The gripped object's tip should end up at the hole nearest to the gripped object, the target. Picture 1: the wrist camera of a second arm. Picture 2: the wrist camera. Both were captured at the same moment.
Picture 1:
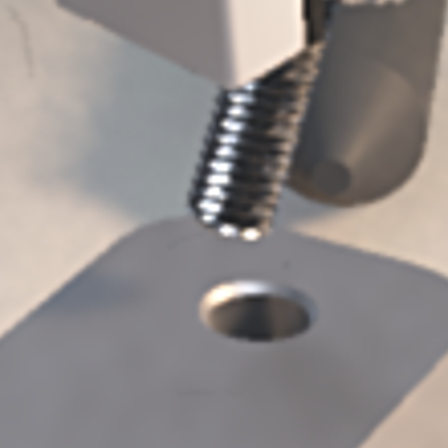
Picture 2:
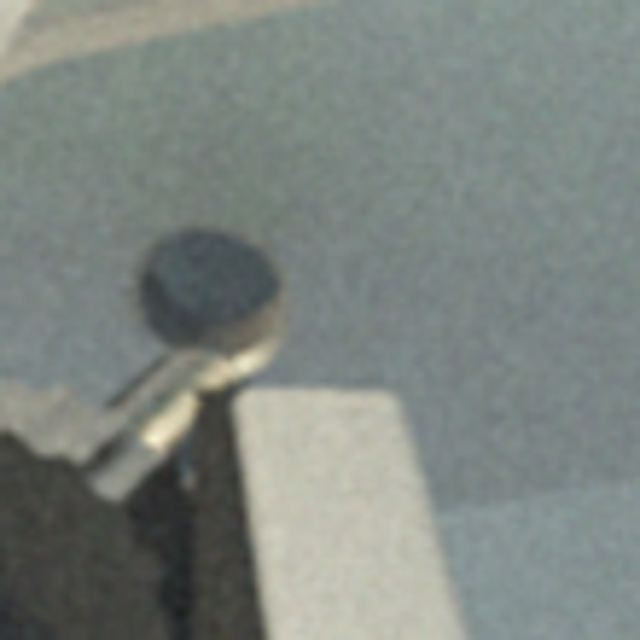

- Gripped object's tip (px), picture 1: [227, 219]
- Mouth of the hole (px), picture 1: [258, 311]
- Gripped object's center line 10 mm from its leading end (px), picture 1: [258, 115]
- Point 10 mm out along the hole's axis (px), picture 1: [261, 209]
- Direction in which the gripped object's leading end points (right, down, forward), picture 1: [-0.26, 0.90, 0.35]
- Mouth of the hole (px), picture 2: [209, 302]
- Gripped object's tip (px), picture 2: [200, 409]
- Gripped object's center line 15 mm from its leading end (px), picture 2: [110, 494]
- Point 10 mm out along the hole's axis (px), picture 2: [192, 370]
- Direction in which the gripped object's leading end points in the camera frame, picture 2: [0.38, -0.29, 0.88]
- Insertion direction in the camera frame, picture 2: [0.15, -0.42, 0.90]
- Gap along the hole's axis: 8 mm
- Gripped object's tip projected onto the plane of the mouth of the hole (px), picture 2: [213, 355]
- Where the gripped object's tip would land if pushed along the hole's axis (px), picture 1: [226, 298]
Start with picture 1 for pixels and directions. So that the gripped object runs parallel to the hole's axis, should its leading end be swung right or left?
Right
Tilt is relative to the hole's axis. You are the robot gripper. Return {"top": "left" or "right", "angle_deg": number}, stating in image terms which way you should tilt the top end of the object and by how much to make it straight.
{"top": "left", "angle_deg": 13.9}
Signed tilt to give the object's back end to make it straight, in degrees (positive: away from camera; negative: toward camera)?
-5.8°
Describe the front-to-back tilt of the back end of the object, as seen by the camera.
Leaning away from the camera
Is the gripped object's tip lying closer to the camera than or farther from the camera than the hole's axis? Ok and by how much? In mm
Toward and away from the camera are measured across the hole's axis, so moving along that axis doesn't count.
2 mm farther
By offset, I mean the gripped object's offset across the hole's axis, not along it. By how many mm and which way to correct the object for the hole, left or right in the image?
3 mm right
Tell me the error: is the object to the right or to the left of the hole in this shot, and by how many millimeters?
To the left, 3 millimeters
